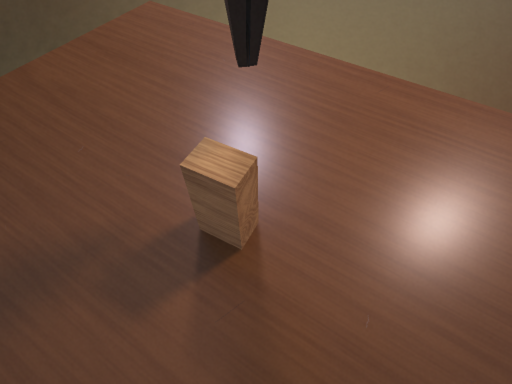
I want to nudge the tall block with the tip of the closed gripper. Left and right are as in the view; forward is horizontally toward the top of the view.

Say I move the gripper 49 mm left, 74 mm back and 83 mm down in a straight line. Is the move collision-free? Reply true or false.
false
